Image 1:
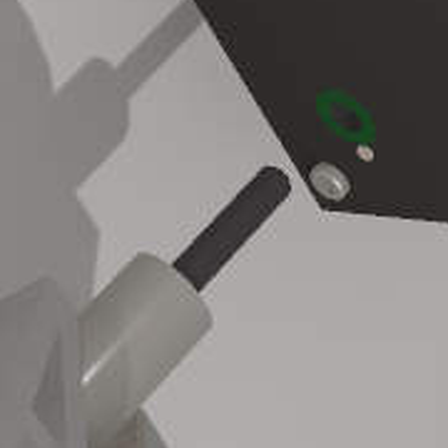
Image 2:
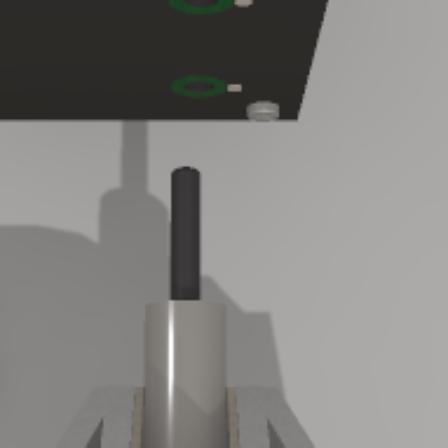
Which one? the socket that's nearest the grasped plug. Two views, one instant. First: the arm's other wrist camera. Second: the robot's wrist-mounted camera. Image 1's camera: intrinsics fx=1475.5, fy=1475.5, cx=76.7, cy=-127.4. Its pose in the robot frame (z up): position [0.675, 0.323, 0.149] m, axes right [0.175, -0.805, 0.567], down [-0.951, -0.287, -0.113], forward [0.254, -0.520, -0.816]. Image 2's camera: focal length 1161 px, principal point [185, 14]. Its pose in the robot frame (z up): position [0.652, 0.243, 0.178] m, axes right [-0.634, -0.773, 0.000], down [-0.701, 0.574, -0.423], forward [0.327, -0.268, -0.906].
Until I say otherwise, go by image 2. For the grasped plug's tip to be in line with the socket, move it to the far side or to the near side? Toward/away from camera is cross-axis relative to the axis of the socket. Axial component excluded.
Far side
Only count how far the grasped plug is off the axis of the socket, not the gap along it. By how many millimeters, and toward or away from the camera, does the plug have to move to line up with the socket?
1 mm away from the camera.
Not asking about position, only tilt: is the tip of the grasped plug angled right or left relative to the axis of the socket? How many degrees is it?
0°
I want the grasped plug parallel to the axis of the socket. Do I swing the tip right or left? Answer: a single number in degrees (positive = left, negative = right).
0
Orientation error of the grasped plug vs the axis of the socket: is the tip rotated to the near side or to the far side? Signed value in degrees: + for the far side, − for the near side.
-3
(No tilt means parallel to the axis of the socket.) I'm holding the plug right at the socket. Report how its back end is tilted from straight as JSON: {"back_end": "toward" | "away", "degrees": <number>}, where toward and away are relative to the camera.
{"back_end": "away", "degrees": 3}
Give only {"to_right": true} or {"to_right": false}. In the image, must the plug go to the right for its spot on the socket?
{"to_right": true}
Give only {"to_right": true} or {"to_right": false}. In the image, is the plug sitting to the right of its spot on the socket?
{"to_right": false}
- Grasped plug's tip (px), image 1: [280, 176]
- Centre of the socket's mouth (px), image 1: [345, 117]
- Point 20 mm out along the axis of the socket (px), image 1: [242, 238]
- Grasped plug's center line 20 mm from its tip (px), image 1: [160, 305]
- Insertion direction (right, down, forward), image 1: [0.65, -0.55, 0.53]
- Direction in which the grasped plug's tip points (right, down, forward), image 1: [0.68, -0.56, 0.48]
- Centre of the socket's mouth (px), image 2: [199, 86]
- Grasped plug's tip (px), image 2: [185, 169]
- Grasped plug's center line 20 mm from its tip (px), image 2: [185, 322]
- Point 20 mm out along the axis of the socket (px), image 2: [199, 227]
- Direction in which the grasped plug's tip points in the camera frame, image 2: [0.00, -0.93, 0.37]
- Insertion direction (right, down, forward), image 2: [0.00, -0.91, 0.42]
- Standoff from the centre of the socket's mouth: 12 mm
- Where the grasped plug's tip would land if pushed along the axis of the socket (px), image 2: [185, 85]
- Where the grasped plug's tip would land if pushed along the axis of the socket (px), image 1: [342, 104]
